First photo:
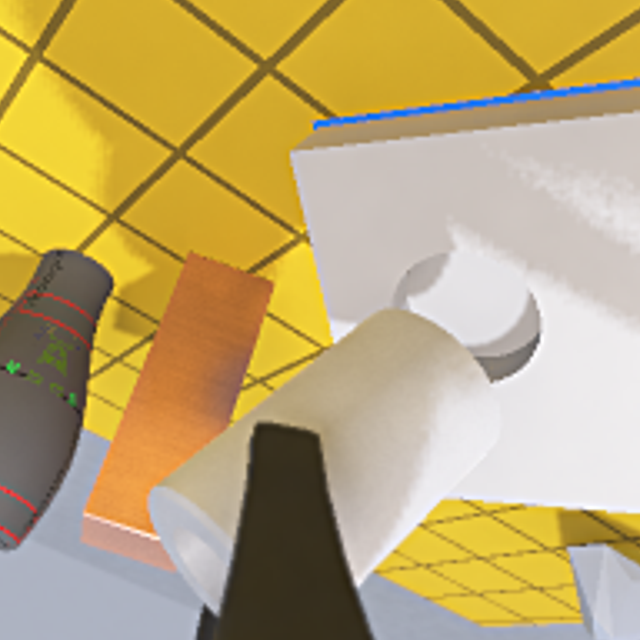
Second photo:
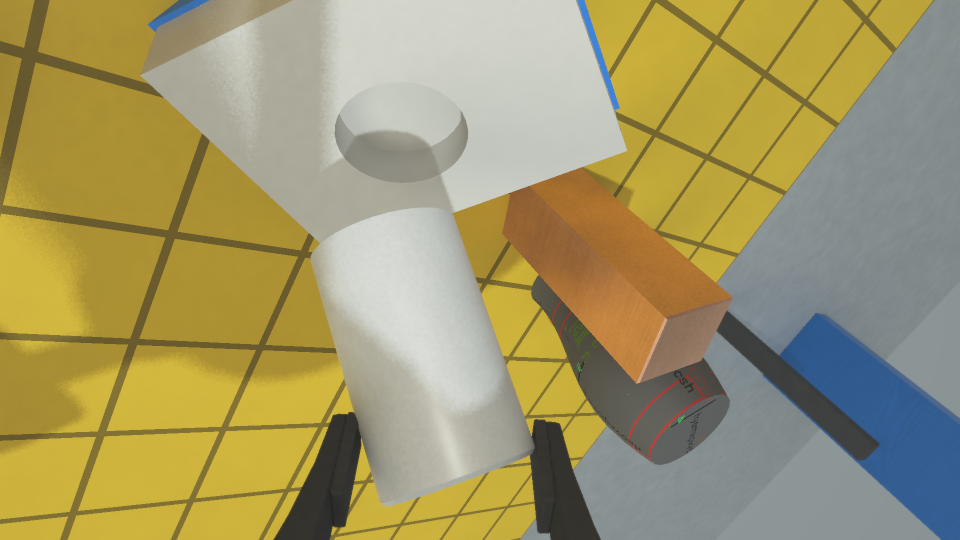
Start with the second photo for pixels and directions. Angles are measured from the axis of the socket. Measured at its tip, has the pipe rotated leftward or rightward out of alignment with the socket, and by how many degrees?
Leftward, 16°
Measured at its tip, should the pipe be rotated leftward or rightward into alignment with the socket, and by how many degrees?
Rightward, 16°
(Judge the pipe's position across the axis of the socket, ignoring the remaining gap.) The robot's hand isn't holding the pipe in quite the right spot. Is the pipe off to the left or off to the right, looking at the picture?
It's off to the left.
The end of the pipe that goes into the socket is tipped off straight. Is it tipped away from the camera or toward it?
toward
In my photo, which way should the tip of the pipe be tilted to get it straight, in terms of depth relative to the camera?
Away from the camera
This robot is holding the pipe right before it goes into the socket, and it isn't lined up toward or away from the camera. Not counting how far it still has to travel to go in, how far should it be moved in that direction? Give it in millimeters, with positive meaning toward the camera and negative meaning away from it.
+1.4 mm
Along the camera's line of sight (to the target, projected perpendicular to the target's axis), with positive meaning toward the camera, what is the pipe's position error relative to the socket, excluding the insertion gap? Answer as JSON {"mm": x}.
{"mm": -1.4}
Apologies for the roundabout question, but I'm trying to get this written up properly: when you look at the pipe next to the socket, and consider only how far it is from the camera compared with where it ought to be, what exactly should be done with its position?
Move it closer to the camera
